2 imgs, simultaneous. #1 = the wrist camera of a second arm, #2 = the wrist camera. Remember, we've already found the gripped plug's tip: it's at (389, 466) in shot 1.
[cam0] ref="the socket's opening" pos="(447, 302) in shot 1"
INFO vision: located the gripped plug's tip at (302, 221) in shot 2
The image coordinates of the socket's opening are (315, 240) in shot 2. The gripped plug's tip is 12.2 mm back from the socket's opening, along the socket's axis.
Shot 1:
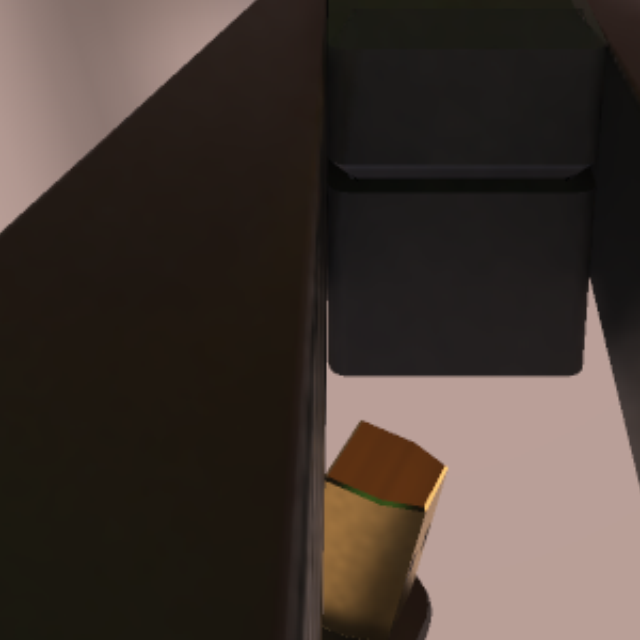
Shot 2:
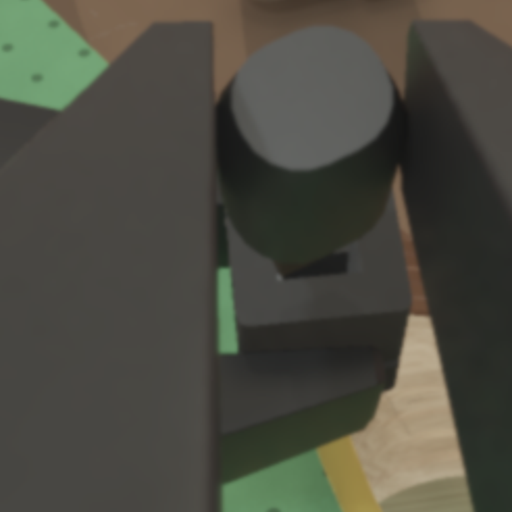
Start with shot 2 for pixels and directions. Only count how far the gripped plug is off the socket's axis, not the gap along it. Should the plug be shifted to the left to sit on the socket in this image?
No
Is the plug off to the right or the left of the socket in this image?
The left
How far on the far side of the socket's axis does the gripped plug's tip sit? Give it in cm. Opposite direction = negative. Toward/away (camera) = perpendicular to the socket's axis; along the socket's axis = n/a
-0.41
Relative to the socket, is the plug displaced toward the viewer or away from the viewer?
Toward the viewer
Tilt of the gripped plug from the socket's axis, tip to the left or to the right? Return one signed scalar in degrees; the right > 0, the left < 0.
-1
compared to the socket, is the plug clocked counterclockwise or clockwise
counterclockwise
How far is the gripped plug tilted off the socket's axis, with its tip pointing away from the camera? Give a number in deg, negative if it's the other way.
13
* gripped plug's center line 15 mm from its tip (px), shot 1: (342, 630)
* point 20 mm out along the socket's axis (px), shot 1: (440, 535)
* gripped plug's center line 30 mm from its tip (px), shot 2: (310, 115)
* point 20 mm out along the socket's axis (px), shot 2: (319, 137)
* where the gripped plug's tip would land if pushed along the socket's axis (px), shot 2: (301, 279)
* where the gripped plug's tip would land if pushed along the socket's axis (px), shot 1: (392, 317)
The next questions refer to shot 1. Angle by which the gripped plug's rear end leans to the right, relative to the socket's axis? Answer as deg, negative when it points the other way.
-13
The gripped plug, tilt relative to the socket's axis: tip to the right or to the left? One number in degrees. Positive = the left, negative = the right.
-13
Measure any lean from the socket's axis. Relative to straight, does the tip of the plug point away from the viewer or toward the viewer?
away
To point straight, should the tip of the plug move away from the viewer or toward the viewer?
toward
